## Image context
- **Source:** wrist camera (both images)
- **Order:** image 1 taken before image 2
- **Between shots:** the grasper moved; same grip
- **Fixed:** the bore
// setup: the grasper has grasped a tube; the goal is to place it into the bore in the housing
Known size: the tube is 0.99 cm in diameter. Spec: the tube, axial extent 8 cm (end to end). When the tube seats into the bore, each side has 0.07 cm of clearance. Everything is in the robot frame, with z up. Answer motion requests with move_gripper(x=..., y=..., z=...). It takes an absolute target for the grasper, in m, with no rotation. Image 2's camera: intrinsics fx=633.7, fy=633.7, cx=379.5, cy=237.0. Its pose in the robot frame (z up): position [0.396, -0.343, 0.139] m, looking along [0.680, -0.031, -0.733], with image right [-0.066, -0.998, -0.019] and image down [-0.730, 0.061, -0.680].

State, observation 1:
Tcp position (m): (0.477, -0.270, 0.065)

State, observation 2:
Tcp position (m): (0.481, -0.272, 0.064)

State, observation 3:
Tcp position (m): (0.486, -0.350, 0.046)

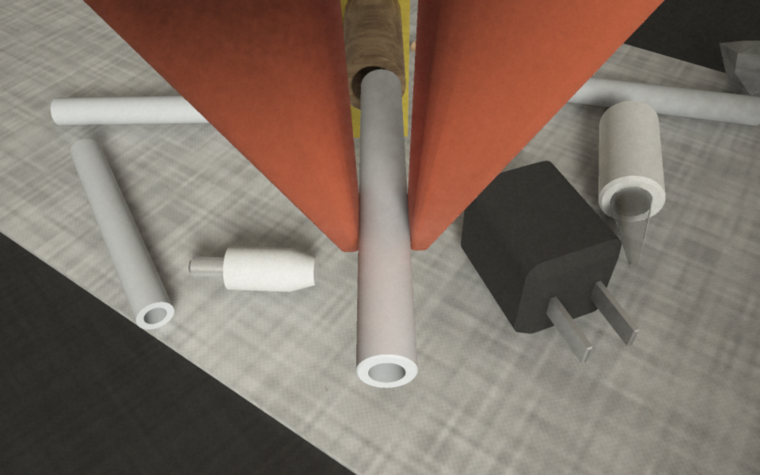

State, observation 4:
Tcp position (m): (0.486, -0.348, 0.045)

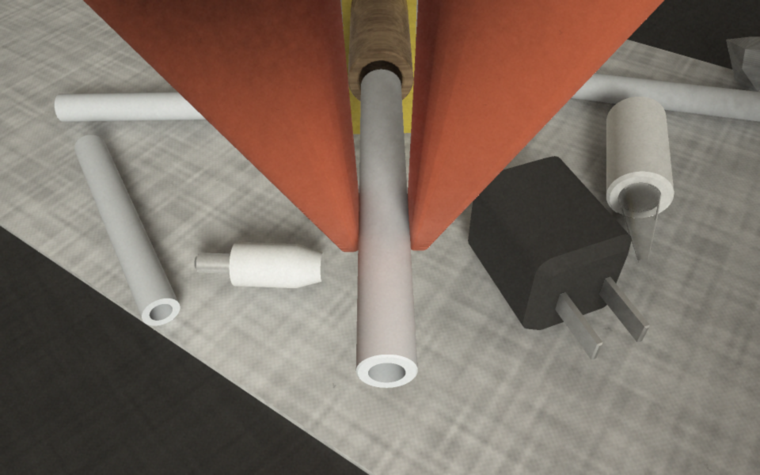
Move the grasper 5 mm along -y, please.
move_gripper(x=0.486, y=-0.353, z=0.045)

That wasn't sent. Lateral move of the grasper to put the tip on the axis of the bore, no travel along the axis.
move_gripper(x=0.486, y=-0.348, z=0.042)
